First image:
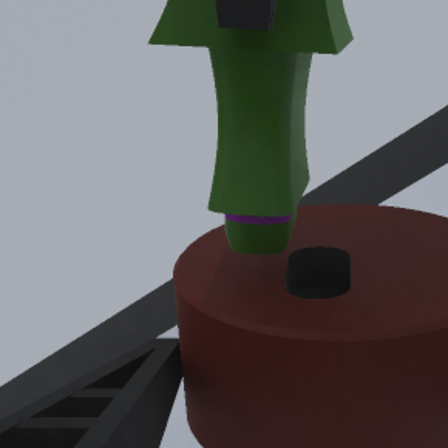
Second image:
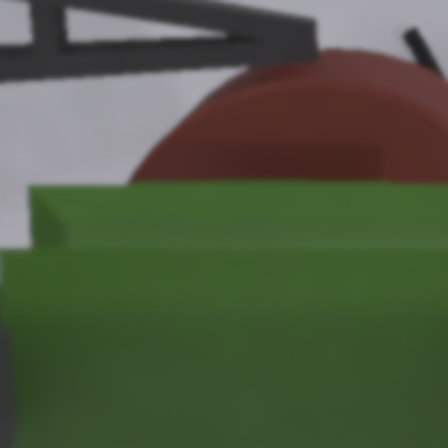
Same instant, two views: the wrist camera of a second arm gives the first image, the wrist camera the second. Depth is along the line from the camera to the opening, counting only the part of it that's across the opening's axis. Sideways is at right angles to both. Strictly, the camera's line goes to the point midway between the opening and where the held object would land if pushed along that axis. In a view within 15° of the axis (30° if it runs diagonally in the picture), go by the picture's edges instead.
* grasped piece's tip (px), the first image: (261, 240)
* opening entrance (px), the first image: (318, 271)
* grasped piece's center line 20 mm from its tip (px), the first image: (265, 70)
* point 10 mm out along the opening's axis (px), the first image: (317, 194)
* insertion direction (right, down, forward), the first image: [0.01, 0.87, 0.50]
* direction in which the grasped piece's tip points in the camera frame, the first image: [-0.05, 0.93, 0.37]
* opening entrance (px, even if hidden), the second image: (272, 274)
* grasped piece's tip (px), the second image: (262, 214)
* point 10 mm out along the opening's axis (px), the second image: (257, 303)
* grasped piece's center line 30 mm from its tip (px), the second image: (262, 325)
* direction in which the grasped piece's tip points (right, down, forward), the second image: [0.02, -0.37, 0.93]
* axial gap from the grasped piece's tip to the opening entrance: 4.1 mm
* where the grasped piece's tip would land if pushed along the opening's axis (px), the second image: (268, 204)
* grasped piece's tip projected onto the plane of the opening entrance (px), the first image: (263, 271)
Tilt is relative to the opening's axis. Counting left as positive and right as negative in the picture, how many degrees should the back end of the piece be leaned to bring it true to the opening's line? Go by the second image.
8°
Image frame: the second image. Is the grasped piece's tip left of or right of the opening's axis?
left
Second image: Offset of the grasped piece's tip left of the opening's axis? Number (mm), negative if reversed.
3.5
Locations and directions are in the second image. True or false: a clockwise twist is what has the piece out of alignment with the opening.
True
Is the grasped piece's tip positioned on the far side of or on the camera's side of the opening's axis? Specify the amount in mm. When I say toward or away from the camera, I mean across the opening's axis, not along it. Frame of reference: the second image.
camera's side, 5.9 mm
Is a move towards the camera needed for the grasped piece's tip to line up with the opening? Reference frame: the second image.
no
